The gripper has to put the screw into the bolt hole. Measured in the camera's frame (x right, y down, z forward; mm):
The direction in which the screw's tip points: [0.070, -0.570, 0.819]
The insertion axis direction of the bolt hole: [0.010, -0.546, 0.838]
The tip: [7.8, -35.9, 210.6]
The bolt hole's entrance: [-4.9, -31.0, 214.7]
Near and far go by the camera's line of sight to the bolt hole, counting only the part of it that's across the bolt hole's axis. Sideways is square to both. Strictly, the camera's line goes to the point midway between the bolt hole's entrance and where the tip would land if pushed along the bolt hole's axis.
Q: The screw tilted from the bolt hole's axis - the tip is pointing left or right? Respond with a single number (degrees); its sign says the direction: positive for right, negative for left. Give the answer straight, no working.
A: 3.4
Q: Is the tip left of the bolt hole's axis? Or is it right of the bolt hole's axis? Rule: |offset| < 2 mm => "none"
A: right
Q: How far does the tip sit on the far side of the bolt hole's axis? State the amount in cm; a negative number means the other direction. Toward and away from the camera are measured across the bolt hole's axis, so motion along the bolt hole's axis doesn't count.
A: -0.65
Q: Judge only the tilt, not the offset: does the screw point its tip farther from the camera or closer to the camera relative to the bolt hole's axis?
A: closer
